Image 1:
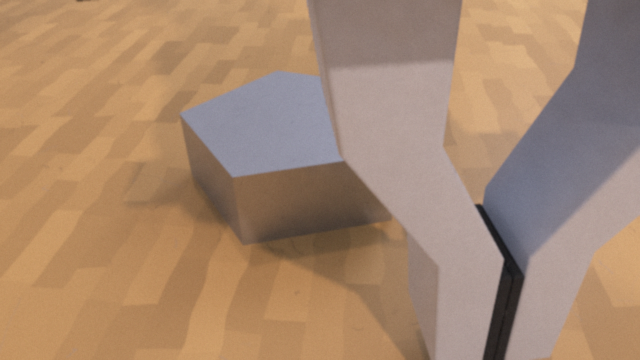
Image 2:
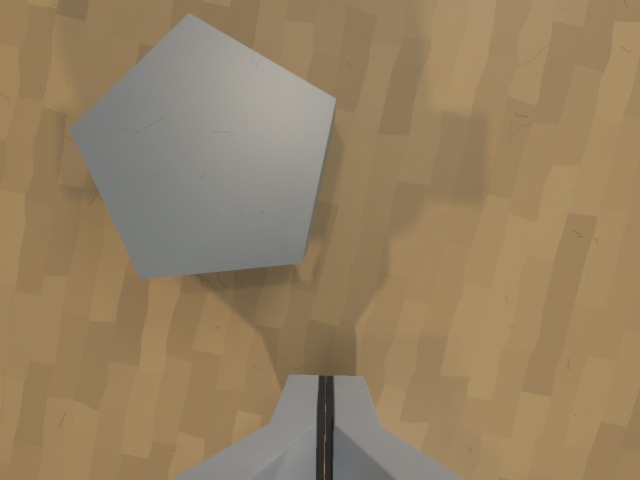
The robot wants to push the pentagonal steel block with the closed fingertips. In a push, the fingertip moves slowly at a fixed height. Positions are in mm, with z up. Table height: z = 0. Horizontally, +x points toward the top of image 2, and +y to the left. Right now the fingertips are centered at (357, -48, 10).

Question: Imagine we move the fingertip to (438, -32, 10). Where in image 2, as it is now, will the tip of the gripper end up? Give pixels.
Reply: (274, 157)

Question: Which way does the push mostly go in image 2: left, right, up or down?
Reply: up

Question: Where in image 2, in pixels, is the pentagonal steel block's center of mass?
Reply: (219, 164)

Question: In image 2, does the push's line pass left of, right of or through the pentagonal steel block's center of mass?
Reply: Right of it

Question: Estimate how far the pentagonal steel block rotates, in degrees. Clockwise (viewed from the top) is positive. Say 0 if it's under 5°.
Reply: -21

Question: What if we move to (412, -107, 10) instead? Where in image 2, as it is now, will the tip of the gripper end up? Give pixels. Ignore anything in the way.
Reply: (513, 239)

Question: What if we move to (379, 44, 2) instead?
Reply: (62, 331)
